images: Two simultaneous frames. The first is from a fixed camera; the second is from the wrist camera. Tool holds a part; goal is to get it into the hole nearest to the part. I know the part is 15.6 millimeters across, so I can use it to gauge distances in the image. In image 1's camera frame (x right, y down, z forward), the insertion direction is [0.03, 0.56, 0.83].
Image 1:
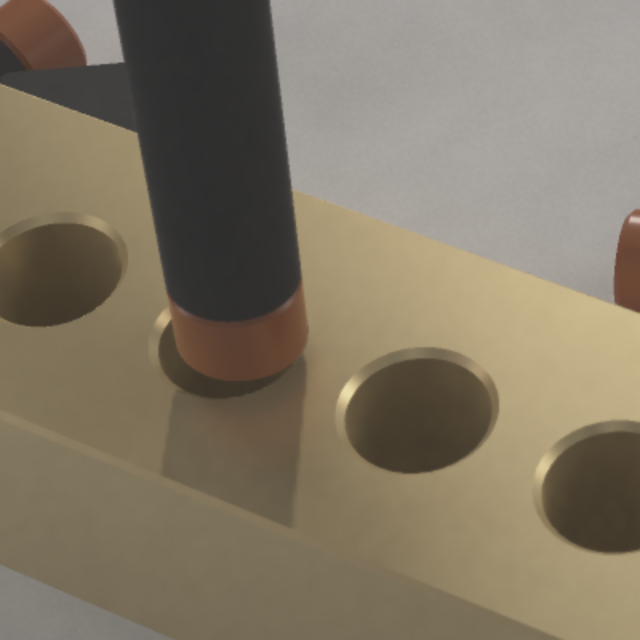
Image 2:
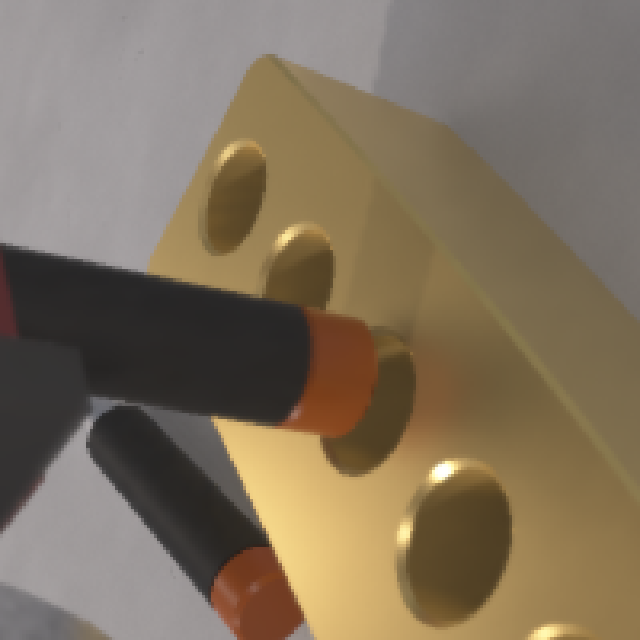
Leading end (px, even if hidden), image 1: [243, 339]
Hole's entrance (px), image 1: [228, 337]
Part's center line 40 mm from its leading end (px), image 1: [202, 68]
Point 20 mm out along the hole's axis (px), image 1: [191, 220]
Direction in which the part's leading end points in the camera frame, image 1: [-0.06, 0.61, 0.79]
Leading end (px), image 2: [348, 378]
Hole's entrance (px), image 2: [365, 401]
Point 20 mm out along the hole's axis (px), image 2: [242, 367]
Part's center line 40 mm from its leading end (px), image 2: [66, 324]
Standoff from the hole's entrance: 2 mm
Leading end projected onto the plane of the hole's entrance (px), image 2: [359, 381]
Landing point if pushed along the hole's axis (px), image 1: [246, 350]
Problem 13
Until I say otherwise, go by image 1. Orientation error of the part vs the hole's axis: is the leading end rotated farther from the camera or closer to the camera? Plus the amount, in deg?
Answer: Closer, 2°
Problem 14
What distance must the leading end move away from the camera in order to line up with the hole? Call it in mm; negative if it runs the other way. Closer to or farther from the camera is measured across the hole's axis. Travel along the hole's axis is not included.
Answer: 3
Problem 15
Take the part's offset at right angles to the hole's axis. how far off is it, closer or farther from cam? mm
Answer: closer, 3 mm
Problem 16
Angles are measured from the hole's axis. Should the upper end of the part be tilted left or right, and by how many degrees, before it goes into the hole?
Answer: Left, 6 degrees
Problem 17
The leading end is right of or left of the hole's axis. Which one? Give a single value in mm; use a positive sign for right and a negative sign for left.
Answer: 2
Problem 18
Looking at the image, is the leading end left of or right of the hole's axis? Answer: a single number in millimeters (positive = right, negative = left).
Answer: 2
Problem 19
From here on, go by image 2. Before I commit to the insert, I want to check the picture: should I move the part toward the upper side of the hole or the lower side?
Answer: Move it toward the lower side in the picture.
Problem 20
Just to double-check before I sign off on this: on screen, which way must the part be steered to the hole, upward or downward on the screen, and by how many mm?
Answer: Downward, 2 mm
